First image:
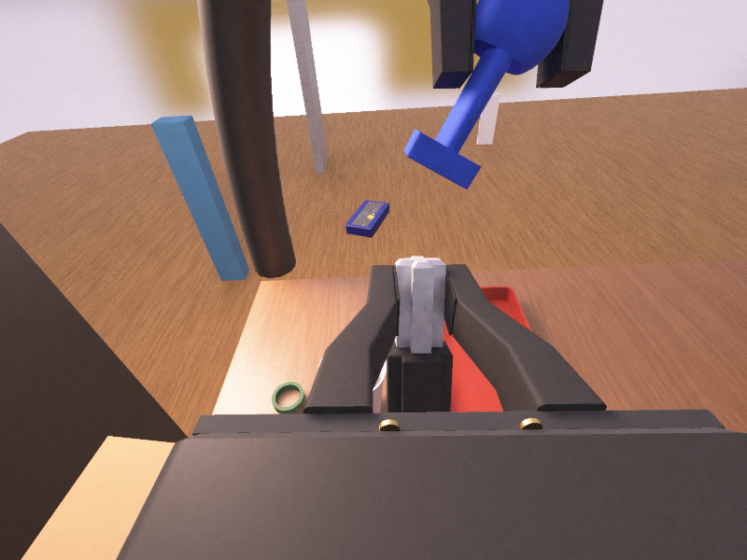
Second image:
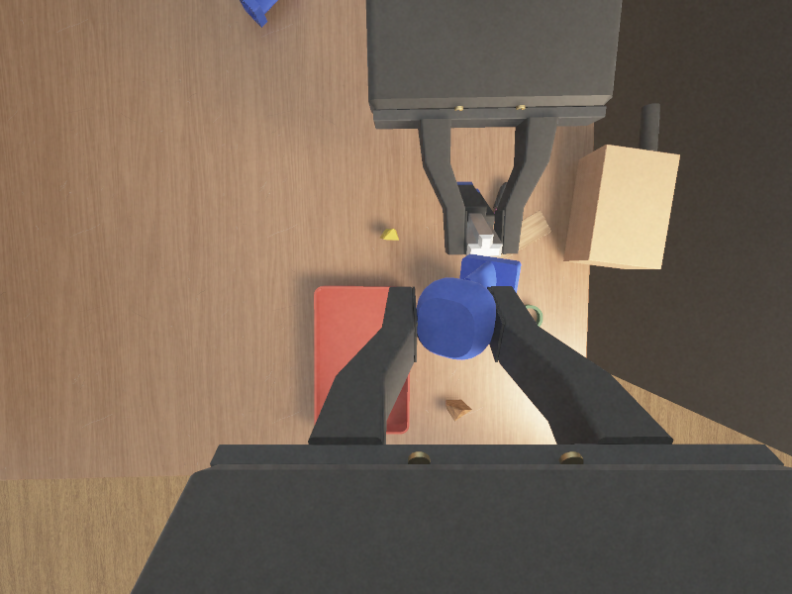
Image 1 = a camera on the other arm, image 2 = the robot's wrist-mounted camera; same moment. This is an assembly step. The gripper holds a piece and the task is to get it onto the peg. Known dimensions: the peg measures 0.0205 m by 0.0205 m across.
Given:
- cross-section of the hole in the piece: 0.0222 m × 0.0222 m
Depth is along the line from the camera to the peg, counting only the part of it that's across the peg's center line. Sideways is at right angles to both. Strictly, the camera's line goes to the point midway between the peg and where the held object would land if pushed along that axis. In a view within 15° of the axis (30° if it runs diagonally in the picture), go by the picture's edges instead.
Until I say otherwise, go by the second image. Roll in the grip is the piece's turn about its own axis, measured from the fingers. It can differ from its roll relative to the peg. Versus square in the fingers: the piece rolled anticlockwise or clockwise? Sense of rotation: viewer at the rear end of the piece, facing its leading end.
Clockwise
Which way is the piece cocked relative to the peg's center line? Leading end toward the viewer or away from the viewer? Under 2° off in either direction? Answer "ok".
Away
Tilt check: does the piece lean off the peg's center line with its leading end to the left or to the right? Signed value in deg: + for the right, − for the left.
+18
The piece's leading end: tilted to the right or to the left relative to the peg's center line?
Right
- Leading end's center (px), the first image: (433, 169)
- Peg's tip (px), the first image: (420, 259)
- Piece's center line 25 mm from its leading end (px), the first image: (468, 107)
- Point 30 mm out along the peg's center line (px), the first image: (421, 186)
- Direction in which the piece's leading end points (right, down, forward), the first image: [-0.46, 0.80, 0.39]
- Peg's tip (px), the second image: (484, 252)
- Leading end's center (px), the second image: (490, 282)
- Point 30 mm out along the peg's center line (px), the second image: (496, 276)
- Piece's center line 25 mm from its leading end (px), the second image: (476, 296)
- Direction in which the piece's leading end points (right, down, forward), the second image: [0.47, -0.28, 0.84]
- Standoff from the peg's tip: 37 mm
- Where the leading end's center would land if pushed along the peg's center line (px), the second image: (477, 252)
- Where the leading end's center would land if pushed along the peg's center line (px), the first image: (430, 258)
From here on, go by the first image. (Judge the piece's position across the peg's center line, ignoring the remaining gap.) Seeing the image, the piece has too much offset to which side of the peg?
The right
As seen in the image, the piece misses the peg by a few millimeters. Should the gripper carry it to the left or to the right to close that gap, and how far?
To the left, 4 mm
